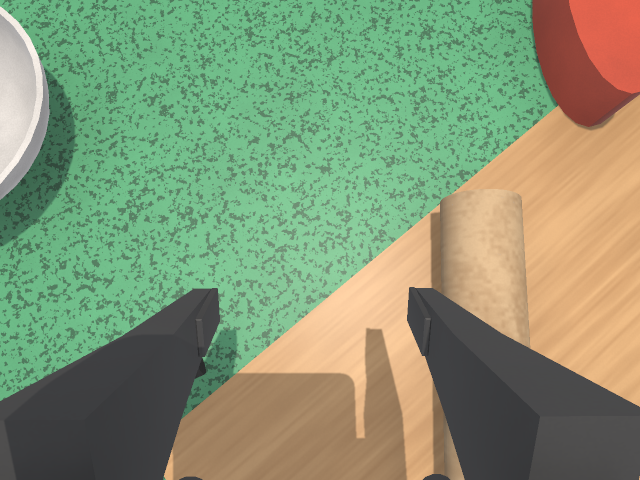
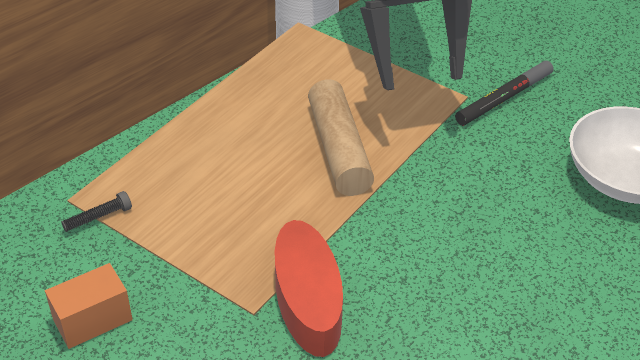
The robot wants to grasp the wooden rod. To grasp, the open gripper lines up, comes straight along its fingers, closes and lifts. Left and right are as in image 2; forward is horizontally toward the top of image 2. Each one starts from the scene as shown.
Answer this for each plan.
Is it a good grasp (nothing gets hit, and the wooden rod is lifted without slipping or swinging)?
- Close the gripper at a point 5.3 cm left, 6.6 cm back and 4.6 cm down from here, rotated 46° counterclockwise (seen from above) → No
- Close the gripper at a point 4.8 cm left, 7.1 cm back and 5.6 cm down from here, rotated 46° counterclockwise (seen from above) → No
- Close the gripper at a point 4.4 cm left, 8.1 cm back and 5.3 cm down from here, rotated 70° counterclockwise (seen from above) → No
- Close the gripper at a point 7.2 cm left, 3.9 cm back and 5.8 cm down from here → Yes
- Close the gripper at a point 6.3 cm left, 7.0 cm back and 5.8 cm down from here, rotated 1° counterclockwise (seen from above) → Yes
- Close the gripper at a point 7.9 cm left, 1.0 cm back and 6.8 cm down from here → Yes
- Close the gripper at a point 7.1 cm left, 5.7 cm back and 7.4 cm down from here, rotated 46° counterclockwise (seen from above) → No
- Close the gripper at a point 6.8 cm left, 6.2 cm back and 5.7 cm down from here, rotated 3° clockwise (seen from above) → Yes
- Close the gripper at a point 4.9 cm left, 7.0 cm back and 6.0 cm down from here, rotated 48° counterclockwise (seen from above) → No
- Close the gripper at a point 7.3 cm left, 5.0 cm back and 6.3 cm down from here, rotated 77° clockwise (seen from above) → No
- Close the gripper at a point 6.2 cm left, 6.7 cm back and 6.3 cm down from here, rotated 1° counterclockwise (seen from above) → Yes
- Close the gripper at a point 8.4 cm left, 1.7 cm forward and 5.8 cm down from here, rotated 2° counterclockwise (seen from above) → Yes
